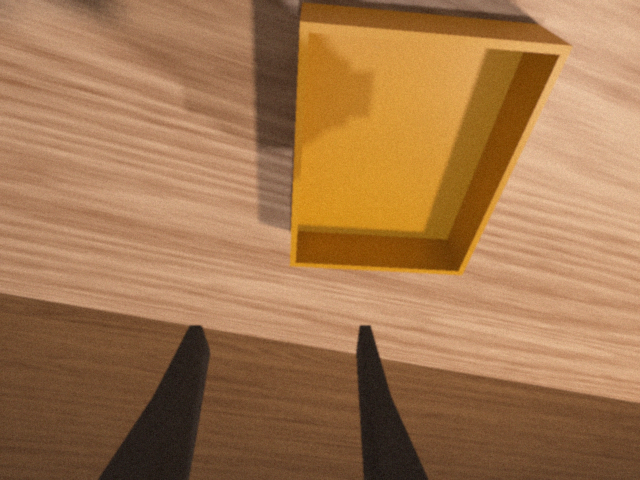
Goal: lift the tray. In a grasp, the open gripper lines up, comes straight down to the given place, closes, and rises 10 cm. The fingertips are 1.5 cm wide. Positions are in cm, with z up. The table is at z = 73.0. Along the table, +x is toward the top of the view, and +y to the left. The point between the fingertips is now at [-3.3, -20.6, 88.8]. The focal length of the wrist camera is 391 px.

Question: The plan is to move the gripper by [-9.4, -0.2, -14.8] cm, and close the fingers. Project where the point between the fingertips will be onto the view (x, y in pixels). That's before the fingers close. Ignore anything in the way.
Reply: [306, 238]

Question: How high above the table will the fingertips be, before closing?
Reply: 1.1 cm

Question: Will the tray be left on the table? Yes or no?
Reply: Yes
